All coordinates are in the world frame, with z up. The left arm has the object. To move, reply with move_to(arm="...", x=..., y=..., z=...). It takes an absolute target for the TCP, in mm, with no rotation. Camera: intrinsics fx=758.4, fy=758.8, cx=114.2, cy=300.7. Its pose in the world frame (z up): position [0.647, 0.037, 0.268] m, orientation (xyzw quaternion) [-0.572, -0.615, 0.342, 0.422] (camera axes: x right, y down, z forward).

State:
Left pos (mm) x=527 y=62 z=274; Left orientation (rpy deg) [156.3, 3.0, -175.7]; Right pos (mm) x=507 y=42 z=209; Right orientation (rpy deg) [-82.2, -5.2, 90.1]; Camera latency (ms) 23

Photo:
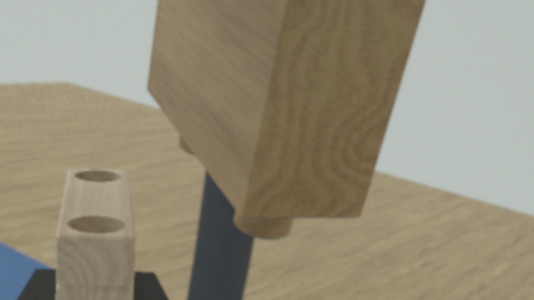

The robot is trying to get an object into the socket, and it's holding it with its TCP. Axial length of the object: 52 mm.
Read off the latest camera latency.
23 ms

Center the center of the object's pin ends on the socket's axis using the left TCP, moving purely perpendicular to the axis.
move_to(arm="left", x=520, y=40, z=272)

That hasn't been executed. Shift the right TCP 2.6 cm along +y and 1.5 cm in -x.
move_to(arm="right", x=492, y=68, z=209)
